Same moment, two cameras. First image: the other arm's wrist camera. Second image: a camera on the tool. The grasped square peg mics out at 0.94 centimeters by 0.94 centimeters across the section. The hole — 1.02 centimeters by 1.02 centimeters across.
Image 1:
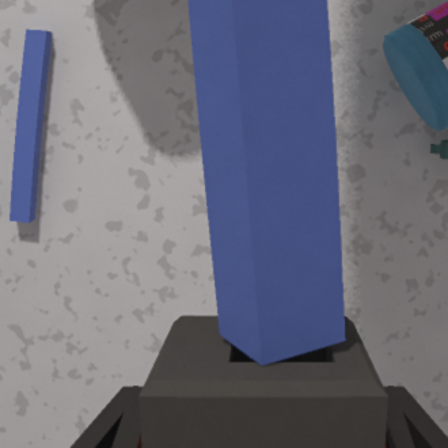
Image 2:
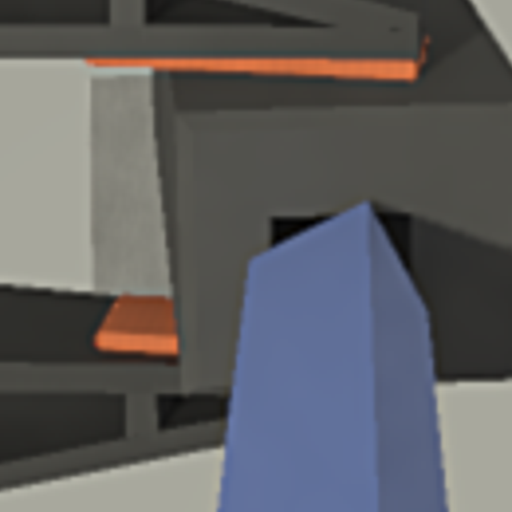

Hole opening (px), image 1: (280, 346)
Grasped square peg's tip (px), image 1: (280, 337)
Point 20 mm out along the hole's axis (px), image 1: (281, 148)
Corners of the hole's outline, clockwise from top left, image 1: (233, 333), (326, 333), (335, 362), (228, 362)
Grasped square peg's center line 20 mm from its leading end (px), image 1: (266, 139)
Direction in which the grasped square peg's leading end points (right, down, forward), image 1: [0.08, 0.93, 0.35]
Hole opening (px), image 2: (340, 280)
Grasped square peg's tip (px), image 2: (338, 286)
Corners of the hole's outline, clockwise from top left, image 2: (269, 217), (412, 212), (408, 341), (269, 347)
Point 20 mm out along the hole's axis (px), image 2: (377, 405)
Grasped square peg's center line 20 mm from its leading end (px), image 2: (338, 392)
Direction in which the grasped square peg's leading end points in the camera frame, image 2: [0.01, -0.46, 0.89]
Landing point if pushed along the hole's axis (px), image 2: (337, 280)
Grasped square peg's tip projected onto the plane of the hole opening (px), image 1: (280, 347)
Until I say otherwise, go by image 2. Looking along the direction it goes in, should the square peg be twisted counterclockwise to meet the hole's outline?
No.
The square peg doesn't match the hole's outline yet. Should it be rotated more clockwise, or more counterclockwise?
It should be rotated more clockwise.
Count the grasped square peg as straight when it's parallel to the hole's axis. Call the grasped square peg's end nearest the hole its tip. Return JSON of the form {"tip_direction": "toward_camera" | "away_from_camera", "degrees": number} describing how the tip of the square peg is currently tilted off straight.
{"tip_direction": "away_from_camera", "degrees": 6}
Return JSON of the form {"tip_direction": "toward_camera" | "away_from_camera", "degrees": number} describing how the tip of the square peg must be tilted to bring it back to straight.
{"tip_direction": "toward_camera", "degrees": 6}
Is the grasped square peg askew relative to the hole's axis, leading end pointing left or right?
Right
